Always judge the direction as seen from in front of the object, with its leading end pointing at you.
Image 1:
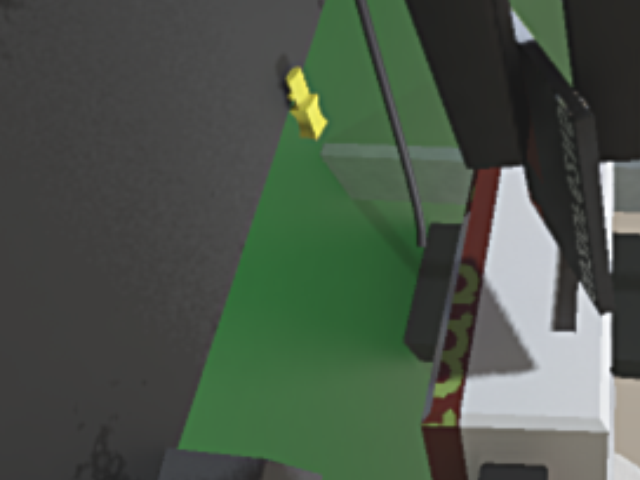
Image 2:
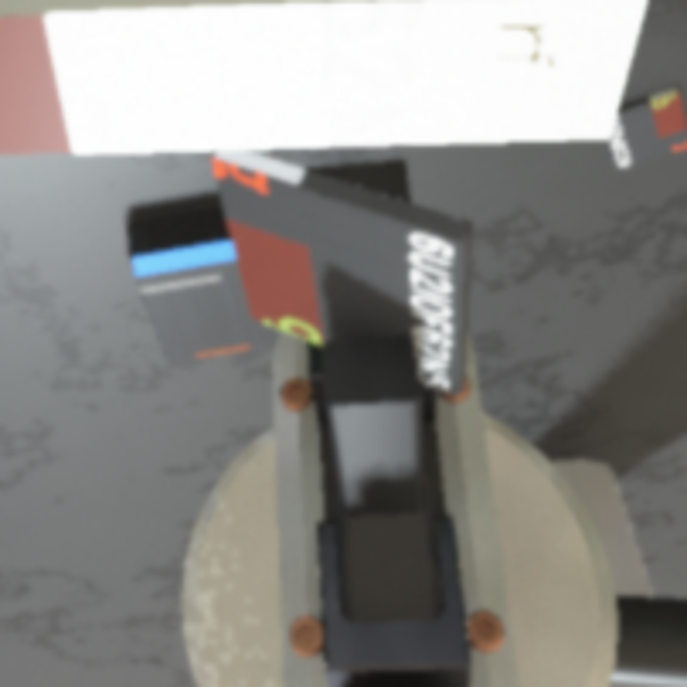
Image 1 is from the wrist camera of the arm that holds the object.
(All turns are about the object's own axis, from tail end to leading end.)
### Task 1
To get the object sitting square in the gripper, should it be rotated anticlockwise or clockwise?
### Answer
anticlockwise
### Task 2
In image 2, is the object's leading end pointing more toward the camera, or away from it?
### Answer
toward
